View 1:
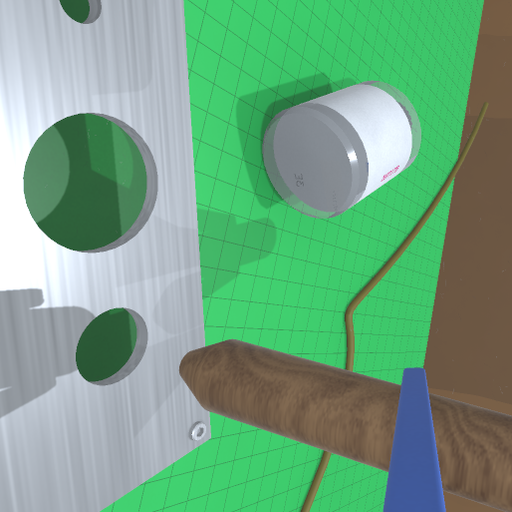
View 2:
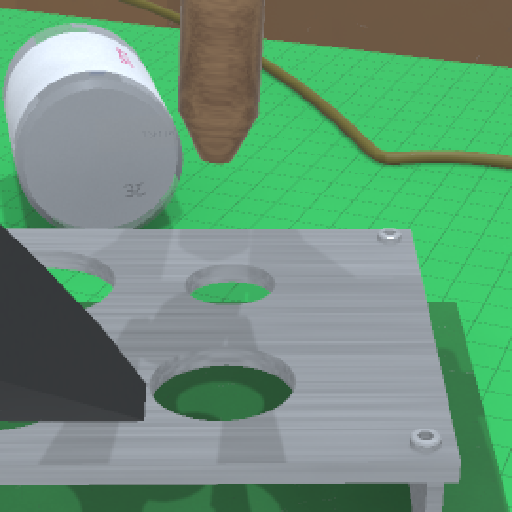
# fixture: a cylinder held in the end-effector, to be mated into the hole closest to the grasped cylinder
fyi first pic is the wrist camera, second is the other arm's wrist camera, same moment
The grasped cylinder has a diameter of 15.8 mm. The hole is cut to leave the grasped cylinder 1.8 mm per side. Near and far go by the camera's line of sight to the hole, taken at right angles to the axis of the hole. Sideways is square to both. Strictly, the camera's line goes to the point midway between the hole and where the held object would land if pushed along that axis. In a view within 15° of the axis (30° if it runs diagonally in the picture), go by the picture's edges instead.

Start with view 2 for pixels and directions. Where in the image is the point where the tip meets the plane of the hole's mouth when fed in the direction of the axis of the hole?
[221, 286]

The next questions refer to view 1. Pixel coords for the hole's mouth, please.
[114, 346]

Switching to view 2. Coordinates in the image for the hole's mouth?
[230, 283]

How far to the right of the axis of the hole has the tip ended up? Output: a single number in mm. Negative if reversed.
-1.9

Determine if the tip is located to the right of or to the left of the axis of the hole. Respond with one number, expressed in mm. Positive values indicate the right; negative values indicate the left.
-1.9

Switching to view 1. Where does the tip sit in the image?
[189, 364]

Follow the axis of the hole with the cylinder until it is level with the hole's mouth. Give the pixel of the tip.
[108, 341]

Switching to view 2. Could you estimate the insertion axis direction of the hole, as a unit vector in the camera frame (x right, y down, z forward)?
[-0.02, 0.83, 0.56]

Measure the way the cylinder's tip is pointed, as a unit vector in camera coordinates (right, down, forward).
[-0.09, 0.87, 0.48]

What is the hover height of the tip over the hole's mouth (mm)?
28.2

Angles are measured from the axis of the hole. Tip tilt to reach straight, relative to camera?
5° away from the camera.

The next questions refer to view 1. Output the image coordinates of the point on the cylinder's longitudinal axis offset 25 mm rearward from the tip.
[283, 393]

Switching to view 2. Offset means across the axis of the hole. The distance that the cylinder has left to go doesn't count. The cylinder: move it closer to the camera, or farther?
Farther

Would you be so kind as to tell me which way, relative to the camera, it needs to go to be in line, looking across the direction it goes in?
Away from the camera

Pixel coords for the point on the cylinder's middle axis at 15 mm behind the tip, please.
[219, 82]

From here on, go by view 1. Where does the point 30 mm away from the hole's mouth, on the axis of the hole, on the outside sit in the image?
[200, 371]

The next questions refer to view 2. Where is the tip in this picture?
[216, 159]
